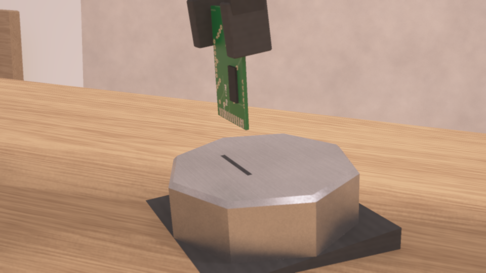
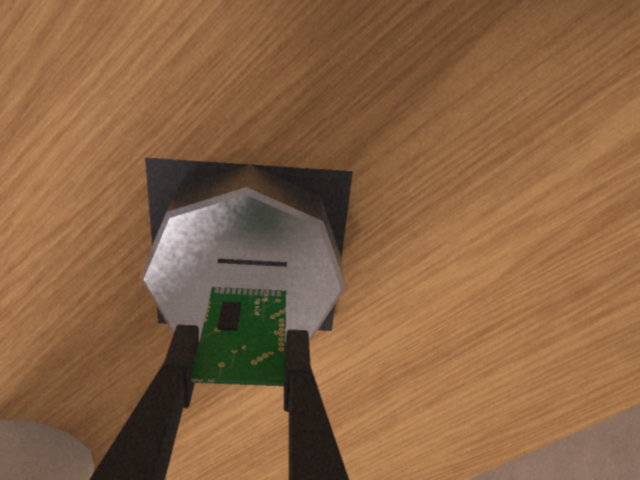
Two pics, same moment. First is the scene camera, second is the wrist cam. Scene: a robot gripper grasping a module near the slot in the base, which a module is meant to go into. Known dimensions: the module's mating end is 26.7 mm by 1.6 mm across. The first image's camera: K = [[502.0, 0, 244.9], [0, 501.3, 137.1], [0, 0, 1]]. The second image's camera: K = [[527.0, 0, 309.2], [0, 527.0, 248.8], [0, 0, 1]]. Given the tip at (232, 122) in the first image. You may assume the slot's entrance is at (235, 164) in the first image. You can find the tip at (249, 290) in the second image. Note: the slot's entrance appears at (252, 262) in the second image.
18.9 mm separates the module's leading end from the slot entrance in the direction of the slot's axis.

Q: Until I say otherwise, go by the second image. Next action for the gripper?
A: It's lined up and straight, so slide it straight in.
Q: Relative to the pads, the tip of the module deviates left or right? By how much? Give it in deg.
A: 0 degrees
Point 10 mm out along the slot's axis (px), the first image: (234, 142)
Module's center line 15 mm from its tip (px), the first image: (230, 86)
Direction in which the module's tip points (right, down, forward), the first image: [0.05, 0.95, 0.32]
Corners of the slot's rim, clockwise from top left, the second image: (217, 258), (287, 262), (287, 266), (217, 263)
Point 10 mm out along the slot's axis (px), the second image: (250, 276)
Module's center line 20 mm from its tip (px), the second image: (245, 325)
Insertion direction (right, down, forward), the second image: [-0.03, -0.51, 0.86]
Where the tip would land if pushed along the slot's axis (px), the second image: (252, 262)
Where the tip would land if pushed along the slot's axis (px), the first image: (235, 164)
